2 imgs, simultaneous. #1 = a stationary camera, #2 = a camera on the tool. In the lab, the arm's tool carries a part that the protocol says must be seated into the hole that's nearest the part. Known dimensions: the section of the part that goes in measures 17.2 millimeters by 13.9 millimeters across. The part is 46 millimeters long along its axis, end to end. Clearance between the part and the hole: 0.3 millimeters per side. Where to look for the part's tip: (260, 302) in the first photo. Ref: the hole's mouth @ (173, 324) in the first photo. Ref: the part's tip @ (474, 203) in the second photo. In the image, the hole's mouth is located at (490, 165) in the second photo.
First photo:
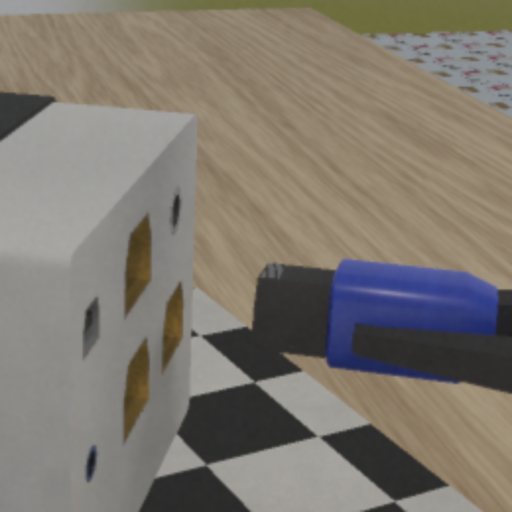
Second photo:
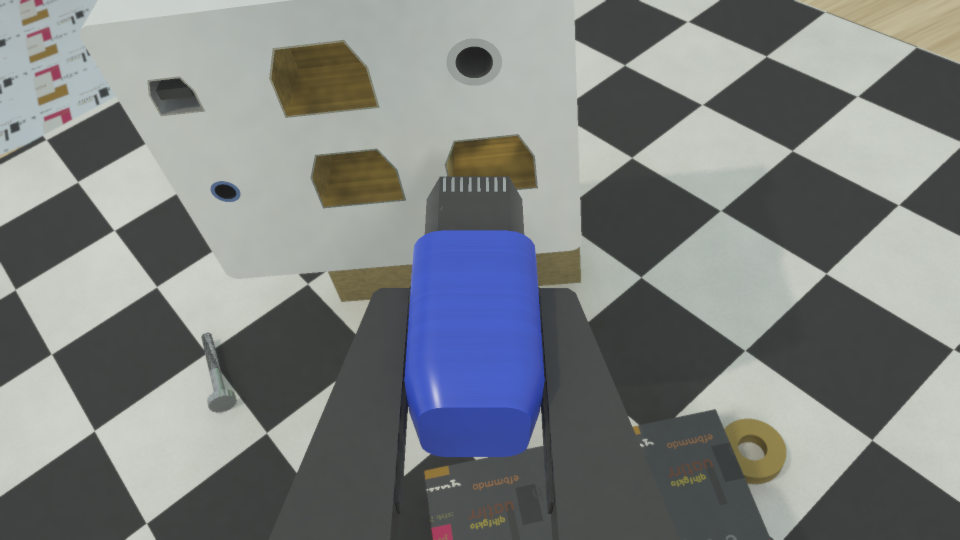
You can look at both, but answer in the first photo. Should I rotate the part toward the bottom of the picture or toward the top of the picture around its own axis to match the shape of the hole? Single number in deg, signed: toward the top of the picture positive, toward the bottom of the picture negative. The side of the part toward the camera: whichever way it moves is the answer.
-8

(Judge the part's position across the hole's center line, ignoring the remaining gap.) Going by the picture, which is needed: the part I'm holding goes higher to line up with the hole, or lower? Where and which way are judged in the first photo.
lower

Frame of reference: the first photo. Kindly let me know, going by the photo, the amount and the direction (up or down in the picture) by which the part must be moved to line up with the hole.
Down, 6.4 mm

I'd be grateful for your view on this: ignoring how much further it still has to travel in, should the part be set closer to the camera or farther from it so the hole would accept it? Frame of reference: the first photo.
farther

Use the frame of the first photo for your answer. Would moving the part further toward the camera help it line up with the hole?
No

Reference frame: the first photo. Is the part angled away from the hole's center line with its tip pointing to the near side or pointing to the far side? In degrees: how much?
0°
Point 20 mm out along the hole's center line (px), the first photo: (268, 335)
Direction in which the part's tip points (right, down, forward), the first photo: [-0.97, -0.10, 0.22]
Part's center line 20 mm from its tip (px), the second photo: (474, 291)
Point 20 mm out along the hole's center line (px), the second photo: (491, 238)
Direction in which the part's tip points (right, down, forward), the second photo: [0.00, -0.78, 0.63]
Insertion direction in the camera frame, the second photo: [0.00, -0.78, 0.63]
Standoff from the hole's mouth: 0.0184 m
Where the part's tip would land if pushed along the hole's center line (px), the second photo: (474, 136)
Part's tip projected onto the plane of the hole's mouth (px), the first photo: (171, 292)

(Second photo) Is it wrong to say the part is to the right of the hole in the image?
Yes

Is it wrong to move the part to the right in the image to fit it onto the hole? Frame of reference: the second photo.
No

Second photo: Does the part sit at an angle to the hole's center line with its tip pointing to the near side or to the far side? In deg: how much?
0°
